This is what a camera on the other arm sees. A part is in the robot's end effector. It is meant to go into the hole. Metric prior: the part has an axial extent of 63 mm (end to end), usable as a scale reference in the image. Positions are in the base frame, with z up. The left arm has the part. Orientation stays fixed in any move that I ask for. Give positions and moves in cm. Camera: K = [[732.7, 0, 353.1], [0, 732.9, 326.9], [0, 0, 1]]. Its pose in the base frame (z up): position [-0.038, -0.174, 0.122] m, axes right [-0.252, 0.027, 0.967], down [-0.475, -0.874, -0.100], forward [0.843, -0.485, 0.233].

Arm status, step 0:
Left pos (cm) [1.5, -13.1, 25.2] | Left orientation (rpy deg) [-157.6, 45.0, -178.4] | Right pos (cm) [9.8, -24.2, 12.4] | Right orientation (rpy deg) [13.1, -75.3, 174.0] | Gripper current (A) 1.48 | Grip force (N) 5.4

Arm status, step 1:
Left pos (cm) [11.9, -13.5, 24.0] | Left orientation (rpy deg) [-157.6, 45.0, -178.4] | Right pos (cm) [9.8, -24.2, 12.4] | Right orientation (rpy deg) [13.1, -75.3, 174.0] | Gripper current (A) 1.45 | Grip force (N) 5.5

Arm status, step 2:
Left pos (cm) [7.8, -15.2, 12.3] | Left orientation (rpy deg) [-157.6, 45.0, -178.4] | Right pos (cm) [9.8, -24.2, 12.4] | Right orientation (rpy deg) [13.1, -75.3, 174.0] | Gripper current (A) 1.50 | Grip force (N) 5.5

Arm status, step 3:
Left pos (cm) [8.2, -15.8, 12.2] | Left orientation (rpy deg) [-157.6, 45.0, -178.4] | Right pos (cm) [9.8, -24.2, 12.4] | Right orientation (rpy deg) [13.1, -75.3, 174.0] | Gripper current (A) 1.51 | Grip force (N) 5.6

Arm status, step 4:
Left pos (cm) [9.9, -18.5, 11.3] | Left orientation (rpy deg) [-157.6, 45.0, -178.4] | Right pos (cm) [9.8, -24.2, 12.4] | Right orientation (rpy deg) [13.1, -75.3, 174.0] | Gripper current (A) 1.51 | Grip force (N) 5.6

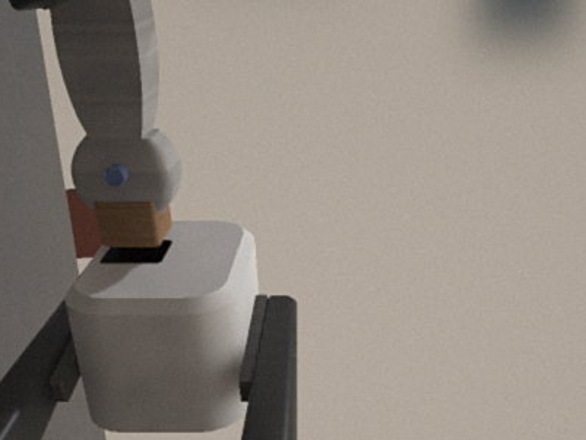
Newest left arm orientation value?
[-157.6, 45.0, -178.4]
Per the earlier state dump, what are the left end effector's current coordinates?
[9.9, -18.5, 11.3]
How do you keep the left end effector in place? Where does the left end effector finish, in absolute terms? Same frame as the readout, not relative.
[9.9, -18.5, 11.3]
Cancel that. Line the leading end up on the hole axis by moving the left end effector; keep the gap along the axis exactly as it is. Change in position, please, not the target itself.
[-0.3, 0.0, 0.0]
